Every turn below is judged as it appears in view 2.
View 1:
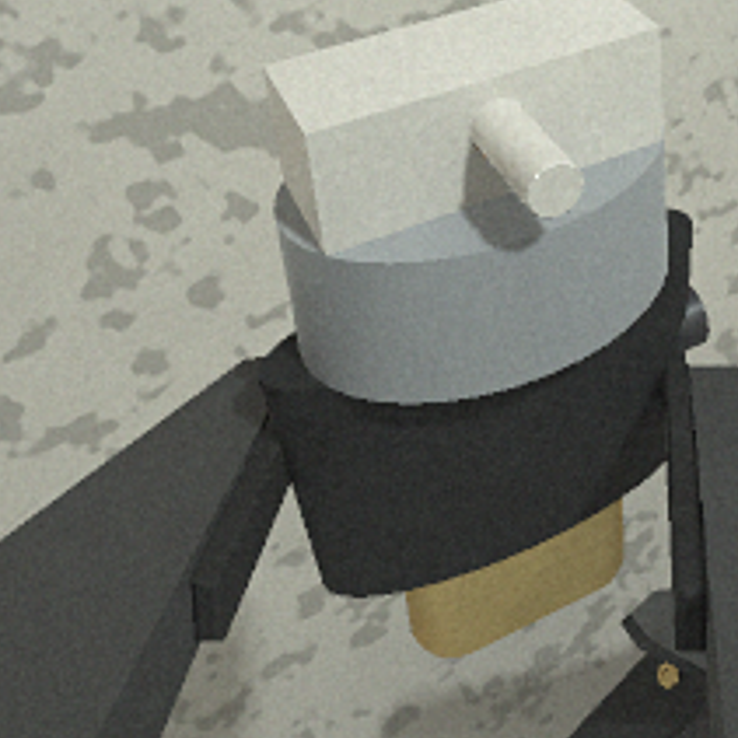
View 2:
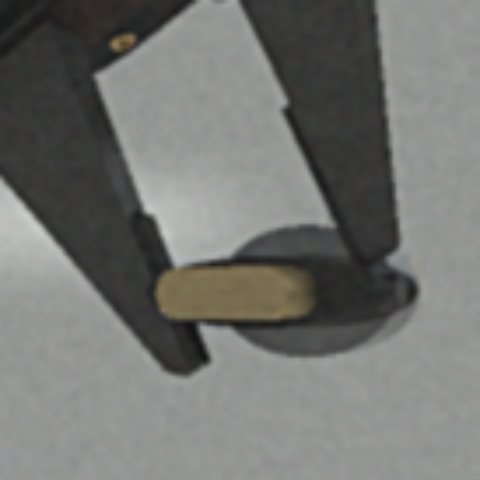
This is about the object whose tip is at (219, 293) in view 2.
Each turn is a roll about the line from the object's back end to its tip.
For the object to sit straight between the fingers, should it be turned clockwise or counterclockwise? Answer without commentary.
Counterclockwise
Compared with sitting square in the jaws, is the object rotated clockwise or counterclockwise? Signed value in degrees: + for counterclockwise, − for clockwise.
-29
